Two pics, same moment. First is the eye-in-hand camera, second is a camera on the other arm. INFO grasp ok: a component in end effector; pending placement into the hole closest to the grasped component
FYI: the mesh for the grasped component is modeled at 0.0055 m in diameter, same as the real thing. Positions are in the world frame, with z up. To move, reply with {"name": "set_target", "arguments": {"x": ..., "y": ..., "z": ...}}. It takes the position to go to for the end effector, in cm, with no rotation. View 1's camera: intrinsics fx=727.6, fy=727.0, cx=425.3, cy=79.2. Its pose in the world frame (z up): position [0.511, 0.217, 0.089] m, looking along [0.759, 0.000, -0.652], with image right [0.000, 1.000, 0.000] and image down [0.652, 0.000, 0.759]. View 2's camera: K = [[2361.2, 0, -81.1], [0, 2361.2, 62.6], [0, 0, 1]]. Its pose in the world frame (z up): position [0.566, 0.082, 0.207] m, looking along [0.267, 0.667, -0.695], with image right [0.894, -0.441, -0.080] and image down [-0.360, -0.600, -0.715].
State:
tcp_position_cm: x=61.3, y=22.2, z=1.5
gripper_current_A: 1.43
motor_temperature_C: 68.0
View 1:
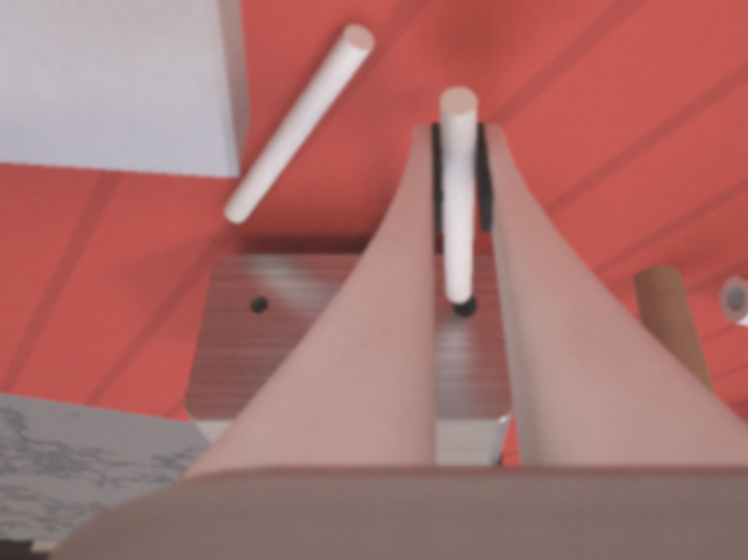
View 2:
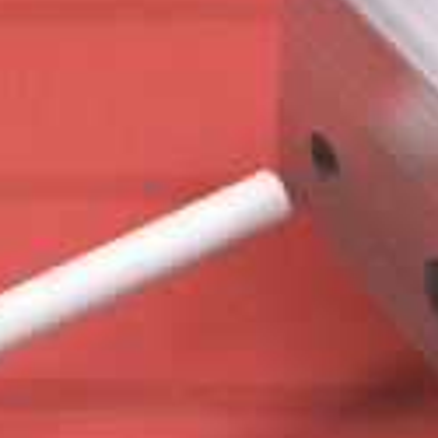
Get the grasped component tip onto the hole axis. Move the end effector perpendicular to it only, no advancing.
{"name": "set_target", "arguments": {"x": 61.3, "y": 22.4, "z": 1.5}}
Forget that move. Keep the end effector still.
{"name": "set_target", "arguments": {"x": 61.3, "y": 22.2, "z": 1.5}}
